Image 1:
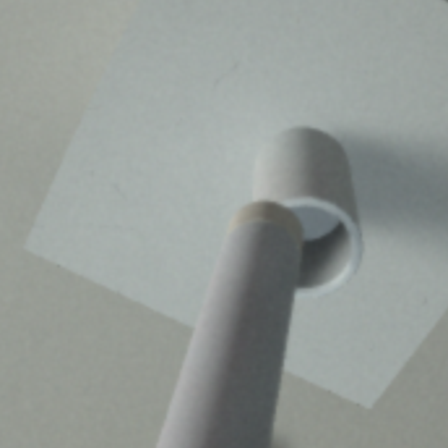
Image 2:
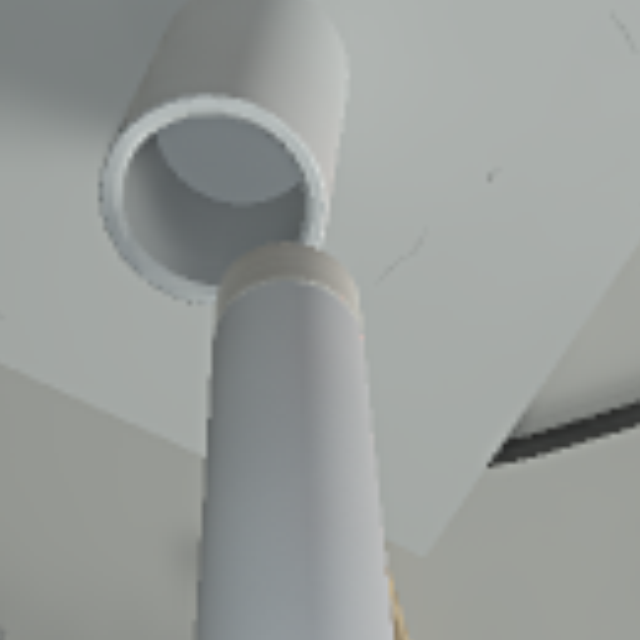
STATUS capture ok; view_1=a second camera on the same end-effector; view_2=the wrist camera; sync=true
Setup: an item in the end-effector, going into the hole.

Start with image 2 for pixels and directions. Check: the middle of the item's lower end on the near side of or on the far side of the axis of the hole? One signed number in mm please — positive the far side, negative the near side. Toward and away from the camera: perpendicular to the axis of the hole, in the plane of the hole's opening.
+6
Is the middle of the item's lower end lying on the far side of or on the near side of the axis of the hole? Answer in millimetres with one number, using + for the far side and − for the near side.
+6
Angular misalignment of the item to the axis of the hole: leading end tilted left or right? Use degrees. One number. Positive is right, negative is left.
-5
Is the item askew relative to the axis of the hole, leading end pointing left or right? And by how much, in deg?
left, 5°
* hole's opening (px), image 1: [305, 249]
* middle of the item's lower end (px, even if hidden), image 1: [266, 233]
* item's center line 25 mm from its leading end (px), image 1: [252, 288]
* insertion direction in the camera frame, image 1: [0.00, -0.54, 0.84]
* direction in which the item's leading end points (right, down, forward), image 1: [0.09, -0.54, 0.84]
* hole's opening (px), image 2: [213, 205]
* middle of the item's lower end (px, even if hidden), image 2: [287, 304]
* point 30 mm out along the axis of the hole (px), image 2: [178, 318]
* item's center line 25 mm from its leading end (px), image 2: [289, 409]
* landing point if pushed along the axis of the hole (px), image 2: [293, 272]
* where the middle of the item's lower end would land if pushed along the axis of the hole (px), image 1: [267, 216]
